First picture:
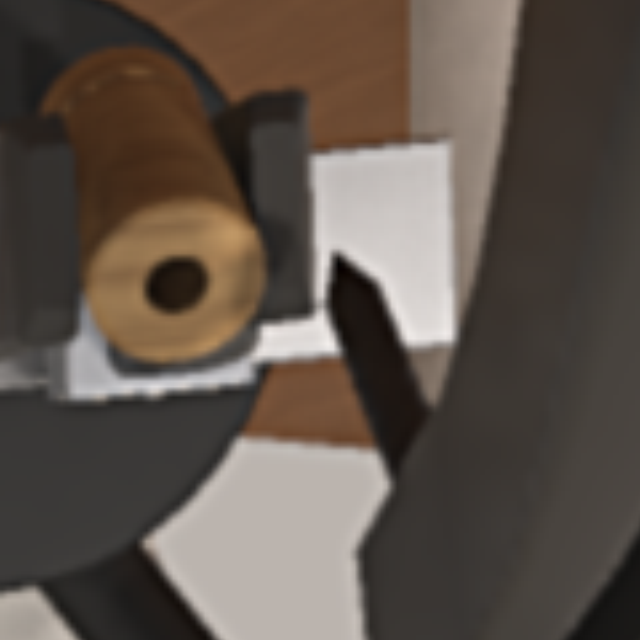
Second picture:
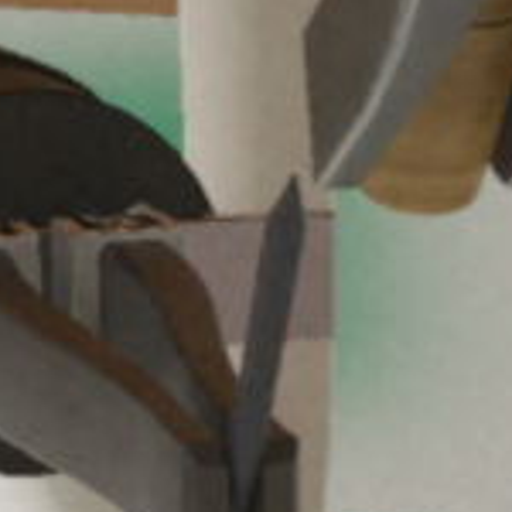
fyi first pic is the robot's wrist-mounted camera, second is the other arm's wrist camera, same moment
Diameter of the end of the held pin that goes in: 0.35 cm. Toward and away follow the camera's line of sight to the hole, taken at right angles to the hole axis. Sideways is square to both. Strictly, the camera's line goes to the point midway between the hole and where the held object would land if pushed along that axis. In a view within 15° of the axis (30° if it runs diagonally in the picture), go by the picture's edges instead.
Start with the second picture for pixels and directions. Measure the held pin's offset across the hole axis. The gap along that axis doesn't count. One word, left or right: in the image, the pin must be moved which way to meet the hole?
right
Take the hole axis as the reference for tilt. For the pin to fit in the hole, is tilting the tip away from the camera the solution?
No
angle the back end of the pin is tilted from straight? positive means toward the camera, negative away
+4°
